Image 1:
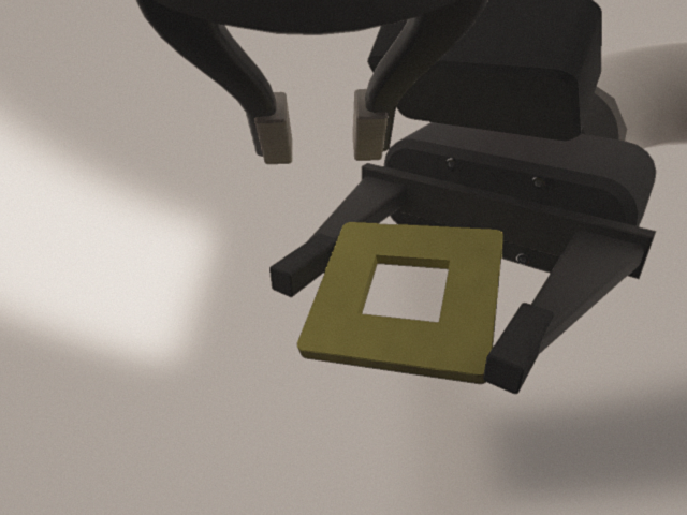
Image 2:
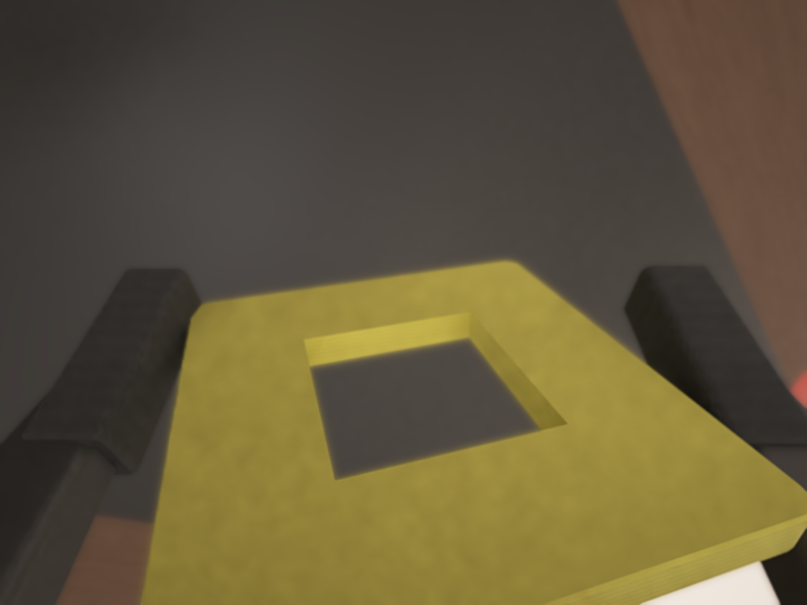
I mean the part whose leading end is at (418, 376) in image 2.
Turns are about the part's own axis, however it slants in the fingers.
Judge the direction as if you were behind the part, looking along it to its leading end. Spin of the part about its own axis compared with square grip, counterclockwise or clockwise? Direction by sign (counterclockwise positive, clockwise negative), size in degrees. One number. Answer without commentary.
-18

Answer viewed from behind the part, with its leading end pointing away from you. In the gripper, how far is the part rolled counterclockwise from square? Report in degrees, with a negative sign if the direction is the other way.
-18

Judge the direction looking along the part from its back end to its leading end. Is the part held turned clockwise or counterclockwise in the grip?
Clockwise

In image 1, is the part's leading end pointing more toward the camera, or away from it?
Toward
